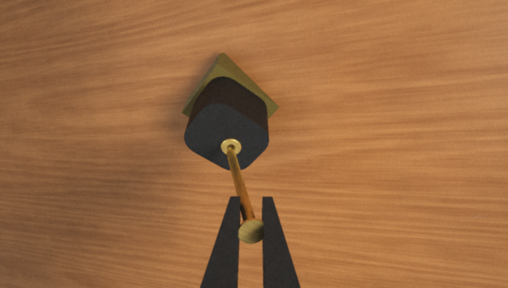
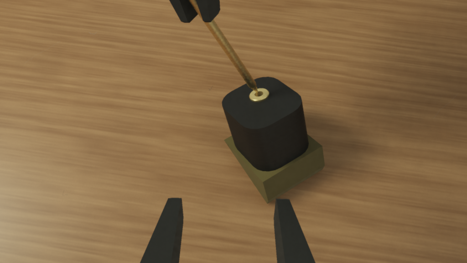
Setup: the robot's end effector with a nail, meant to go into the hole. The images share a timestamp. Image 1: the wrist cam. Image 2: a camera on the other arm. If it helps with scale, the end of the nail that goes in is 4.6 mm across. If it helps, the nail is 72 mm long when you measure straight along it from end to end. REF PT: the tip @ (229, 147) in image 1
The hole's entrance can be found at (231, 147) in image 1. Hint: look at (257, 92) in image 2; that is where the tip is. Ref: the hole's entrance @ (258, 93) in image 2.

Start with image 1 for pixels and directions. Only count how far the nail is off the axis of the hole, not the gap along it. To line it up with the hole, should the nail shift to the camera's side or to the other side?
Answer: the other side
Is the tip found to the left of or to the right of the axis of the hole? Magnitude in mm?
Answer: 0.9 mm left
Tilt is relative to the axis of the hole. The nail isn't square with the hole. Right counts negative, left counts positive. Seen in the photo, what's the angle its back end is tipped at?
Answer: -9°
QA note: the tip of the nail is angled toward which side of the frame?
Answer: Left
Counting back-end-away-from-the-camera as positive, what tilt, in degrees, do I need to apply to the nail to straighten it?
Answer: 14 degrees
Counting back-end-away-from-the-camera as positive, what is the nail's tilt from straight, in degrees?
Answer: -14 degrees
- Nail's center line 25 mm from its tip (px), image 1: (235, 168)
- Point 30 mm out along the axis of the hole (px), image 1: (227, 185)
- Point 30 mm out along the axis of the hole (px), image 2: (247, 48)
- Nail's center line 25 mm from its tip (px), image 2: (236, 61)
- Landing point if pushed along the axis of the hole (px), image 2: (258, 96)
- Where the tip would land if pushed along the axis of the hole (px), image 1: (229, 144)
